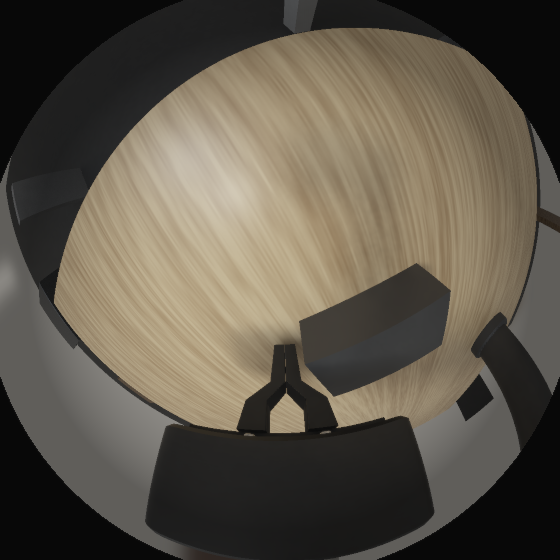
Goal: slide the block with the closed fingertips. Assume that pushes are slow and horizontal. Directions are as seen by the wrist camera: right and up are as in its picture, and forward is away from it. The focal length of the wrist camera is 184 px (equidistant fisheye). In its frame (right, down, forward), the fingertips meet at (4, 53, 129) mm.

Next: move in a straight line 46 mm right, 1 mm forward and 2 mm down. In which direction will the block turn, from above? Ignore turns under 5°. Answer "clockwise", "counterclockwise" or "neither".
counterclockwise
